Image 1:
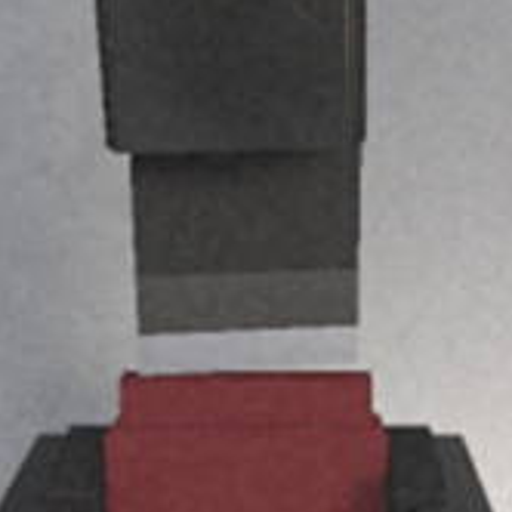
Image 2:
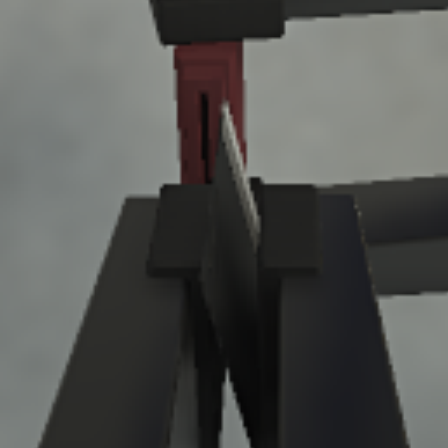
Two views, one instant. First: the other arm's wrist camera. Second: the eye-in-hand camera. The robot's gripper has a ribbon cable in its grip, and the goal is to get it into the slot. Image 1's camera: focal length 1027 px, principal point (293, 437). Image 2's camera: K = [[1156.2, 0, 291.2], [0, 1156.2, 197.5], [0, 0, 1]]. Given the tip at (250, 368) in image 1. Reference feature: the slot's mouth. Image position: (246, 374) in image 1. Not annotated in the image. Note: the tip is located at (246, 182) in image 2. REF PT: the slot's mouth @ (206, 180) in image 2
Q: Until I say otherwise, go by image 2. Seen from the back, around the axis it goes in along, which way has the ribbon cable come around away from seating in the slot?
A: Counterclockwise
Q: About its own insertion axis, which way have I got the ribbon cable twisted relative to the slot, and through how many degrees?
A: Counterclockwise, through 12 degrees.
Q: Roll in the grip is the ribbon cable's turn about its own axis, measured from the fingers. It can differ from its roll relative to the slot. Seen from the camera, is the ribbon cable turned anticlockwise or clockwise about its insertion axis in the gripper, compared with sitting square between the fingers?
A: Anticlockwise
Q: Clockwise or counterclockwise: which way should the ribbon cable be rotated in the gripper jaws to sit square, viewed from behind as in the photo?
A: Clockwise
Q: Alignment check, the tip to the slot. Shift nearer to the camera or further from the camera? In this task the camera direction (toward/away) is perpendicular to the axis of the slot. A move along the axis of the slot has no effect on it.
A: Further
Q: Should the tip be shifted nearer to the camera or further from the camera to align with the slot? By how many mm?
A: Further, 1.3 mm
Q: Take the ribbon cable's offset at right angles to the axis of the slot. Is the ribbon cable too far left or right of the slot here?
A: right
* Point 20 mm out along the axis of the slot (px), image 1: (244, 188)
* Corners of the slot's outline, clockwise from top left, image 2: (199, 94), (207, 94), (214, 260), (206, 260)
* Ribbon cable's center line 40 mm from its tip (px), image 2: (234, 366)
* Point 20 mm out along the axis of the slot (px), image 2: (196, 257)
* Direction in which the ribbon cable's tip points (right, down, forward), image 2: [-0.01, -0.45, 0.89]
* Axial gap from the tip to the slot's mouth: 2.1 mm
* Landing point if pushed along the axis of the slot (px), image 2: (247, 175)
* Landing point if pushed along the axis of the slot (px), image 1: (250, 387)
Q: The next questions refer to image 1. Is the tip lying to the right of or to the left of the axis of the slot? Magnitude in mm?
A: Right, 0.4 mm
